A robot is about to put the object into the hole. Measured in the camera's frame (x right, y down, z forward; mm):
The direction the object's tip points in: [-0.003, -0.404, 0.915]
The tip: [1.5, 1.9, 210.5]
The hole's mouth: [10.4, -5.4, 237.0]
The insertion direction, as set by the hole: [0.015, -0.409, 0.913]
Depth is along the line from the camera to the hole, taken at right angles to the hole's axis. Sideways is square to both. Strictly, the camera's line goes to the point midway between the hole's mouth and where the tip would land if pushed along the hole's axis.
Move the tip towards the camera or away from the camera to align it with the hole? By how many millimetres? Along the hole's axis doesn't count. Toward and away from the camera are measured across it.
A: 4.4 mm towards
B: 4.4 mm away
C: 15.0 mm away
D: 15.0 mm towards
B
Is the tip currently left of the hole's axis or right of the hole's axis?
left
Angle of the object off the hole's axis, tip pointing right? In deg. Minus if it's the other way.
-1
